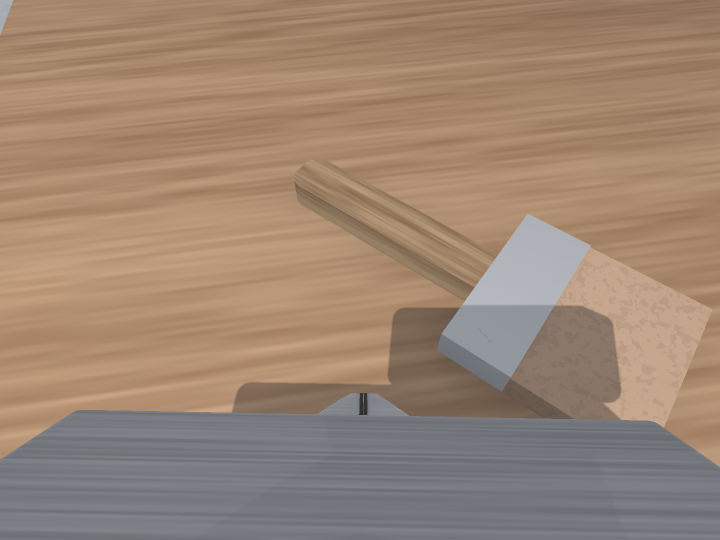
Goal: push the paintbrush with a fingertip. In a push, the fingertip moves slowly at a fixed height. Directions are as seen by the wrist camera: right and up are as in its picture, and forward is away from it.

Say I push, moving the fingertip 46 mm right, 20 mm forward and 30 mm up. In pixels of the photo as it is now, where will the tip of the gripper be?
(491, 301)

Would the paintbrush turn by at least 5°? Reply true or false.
false

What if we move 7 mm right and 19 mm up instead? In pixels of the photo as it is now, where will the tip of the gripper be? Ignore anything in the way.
(383, 339)
